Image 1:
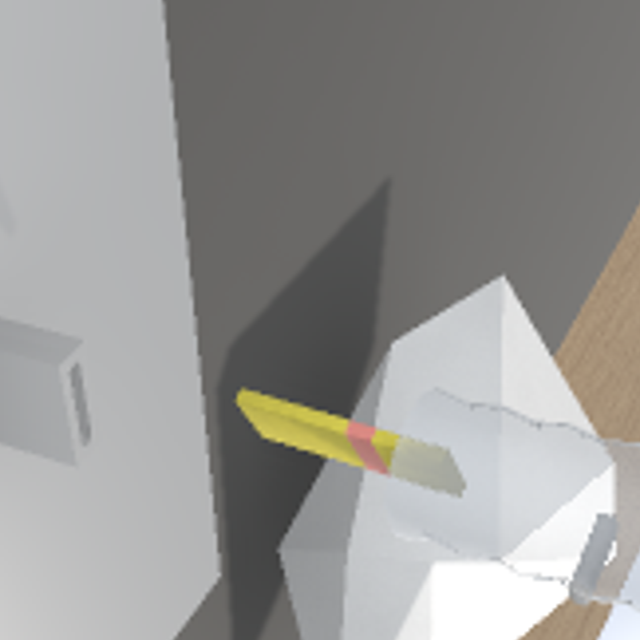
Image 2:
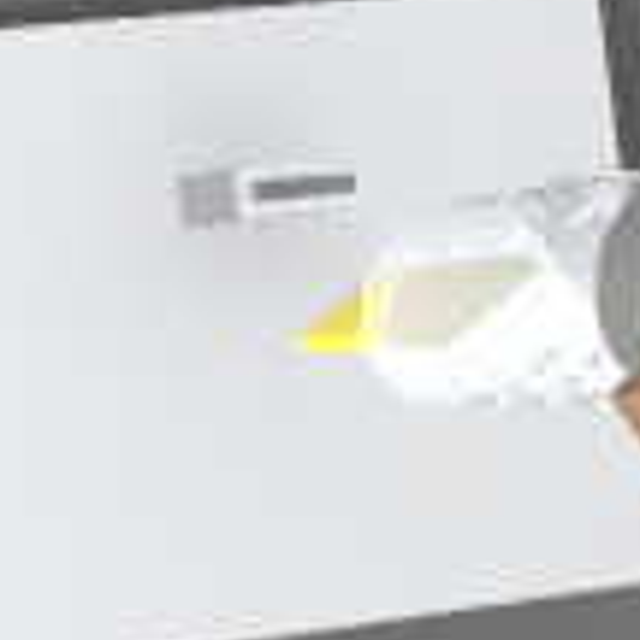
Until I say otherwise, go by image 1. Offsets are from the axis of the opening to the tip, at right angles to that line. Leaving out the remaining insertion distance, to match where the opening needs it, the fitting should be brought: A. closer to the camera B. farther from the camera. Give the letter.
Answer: A
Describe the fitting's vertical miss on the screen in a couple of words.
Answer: Too far up
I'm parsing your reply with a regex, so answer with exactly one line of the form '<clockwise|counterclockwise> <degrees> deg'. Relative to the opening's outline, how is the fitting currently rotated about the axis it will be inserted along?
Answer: counterclockwise 30 deg
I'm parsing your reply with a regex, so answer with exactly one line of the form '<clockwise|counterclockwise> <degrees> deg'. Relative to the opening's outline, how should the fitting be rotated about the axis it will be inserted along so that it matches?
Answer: clockwise 30 deg
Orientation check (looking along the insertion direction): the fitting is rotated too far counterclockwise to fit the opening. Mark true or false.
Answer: True
